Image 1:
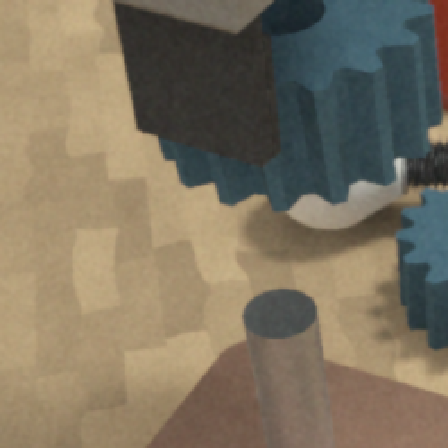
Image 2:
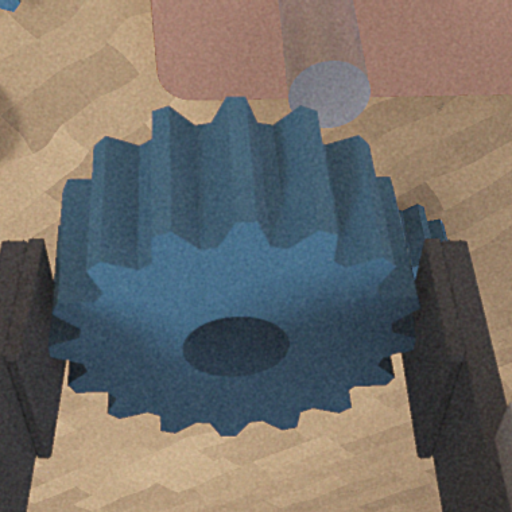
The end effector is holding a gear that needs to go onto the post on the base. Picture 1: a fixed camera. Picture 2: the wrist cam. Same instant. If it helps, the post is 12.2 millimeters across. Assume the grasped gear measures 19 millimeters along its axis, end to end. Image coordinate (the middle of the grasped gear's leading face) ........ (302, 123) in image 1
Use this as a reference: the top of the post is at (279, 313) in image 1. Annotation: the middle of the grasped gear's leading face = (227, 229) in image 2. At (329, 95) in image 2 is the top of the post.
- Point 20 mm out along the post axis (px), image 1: (264, 214)
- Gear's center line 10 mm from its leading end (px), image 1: (291, 66)
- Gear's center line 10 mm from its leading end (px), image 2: (232, 289)
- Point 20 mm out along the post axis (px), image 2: (343, 188)
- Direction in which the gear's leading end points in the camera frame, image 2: [-0.06, -0.81, 0.58]
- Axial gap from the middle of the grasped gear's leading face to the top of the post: 26.1 mm
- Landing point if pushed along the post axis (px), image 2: (224, 103)
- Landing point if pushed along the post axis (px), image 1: (318, 255)
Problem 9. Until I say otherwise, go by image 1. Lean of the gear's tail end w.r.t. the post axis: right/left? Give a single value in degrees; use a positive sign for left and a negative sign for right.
3
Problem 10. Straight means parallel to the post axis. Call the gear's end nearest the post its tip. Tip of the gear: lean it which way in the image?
Left
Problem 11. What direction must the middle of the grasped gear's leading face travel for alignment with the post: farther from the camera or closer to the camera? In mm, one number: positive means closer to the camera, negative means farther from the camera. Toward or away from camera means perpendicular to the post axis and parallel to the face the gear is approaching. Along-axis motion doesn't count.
13.6
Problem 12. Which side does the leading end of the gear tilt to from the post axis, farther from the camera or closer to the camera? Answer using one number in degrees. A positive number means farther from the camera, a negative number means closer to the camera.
0
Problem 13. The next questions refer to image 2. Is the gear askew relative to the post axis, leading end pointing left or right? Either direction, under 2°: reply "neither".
neither
